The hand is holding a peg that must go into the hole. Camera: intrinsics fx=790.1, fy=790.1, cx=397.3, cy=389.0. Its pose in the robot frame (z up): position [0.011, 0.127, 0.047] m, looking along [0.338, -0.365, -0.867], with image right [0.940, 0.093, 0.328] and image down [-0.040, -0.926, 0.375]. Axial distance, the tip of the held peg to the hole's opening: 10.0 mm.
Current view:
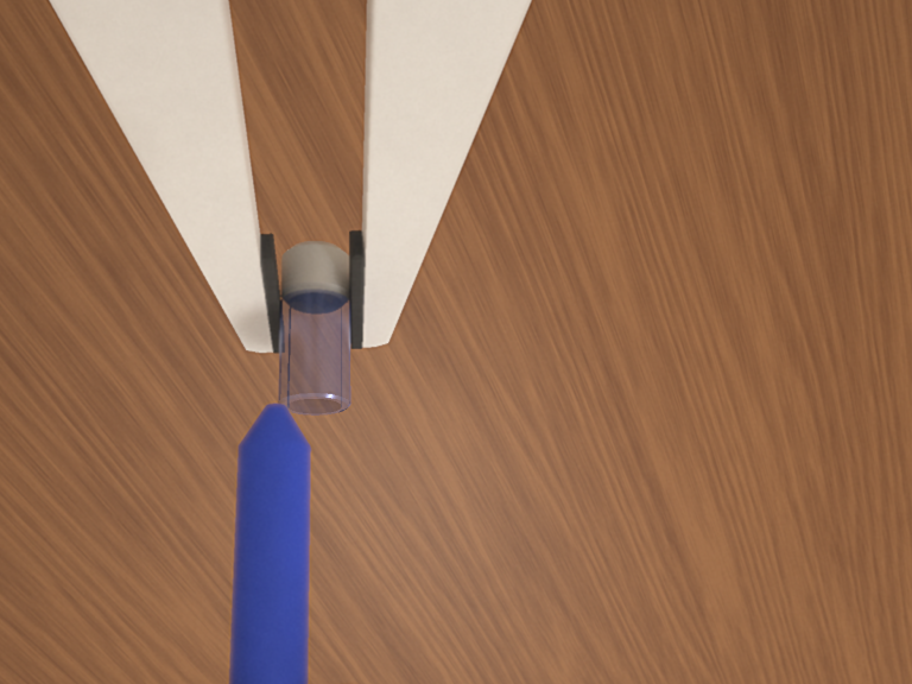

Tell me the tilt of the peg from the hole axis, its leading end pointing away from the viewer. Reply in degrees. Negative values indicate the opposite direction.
-1
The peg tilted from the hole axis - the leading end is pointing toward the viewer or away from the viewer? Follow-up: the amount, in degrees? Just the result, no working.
1 degree toward
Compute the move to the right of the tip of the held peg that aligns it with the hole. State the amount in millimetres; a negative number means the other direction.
+4.4
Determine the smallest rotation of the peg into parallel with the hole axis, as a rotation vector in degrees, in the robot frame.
[-1, 0, 0]
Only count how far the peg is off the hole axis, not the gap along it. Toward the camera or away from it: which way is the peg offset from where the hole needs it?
Toward
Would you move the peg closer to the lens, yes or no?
No
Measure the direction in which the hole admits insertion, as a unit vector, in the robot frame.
[0.12, 0.77, -0.62]
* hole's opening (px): (314, 406)
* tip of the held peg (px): (275, 406)
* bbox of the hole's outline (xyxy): [287, 398, 341, 413]
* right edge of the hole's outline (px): (341, 406)
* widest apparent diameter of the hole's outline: 54 px
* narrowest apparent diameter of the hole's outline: 15 px
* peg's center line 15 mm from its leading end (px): (271, 566)
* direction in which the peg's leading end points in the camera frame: [-0.02, -0.96, 0.29]
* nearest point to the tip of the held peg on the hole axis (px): (313, 476)
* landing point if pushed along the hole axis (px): (278, 310)
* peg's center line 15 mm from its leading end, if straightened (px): (271, 566)
